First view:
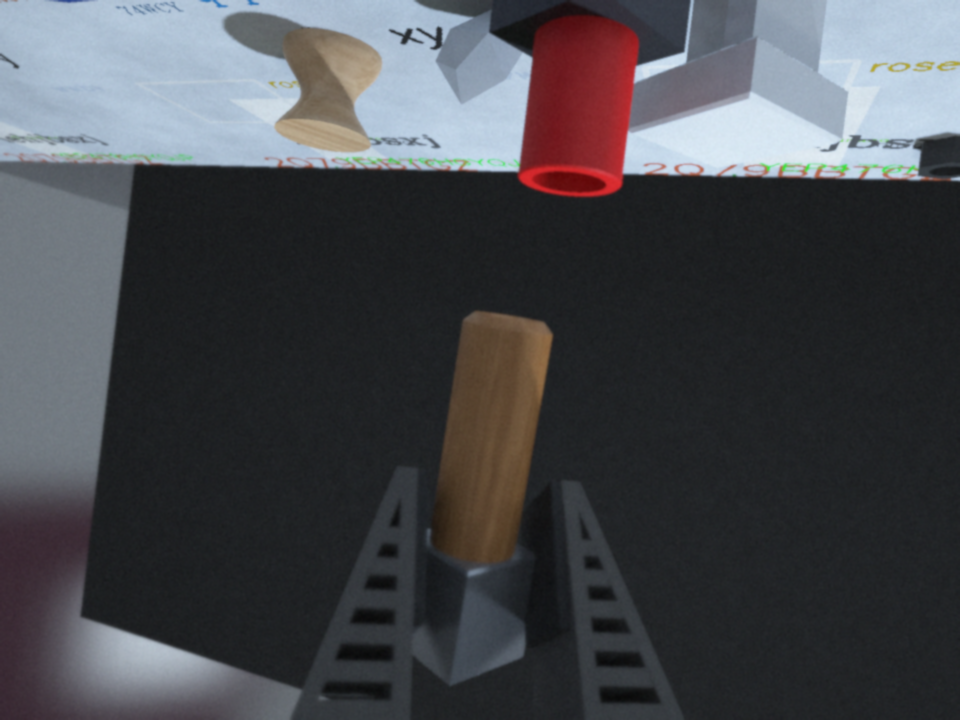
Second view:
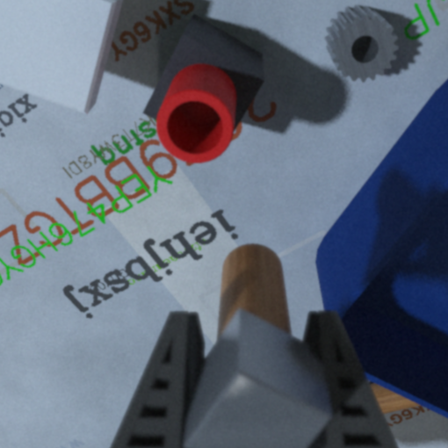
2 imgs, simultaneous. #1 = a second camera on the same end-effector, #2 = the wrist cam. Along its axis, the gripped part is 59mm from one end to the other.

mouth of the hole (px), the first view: [569, 182]
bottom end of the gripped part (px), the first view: [509, 317]
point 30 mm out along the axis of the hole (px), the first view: [551, 326]
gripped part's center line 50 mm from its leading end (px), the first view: [462, 601]
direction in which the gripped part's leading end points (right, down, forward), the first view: [0.16, -0.98, -0.12]
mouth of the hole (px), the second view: [194, 128]
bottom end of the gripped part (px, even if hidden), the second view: [252, 268]
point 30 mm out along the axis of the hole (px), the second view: [183, 172]
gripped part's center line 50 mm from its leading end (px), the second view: [256, 398]
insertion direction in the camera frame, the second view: [0.00, -0.47, 0.89]
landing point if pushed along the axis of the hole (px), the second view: [252, 210]
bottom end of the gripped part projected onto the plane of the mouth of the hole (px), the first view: [532, 129]
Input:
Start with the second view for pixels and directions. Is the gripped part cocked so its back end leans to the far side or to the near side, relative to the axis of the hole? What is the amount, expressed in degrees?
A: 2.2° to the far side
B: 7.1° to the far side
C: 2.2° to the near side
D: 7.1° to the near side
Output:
D
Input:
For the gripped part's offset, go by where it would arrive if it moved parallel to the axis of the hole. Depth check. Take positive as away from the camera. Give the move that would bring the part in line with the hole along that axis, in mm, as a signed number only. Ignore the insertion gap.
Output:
-23.6
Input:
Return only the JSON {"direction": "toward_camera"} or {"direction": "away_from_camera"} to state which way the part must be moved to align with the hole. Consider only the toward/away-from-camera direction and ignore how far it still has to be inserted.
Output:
{"direction": "toward_camera"}
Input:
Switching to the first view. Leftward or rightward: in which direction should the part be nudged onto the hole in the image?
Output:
Rightward
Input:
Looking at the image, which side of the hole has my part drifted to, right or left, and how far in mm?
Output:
Left, 7.8 mm
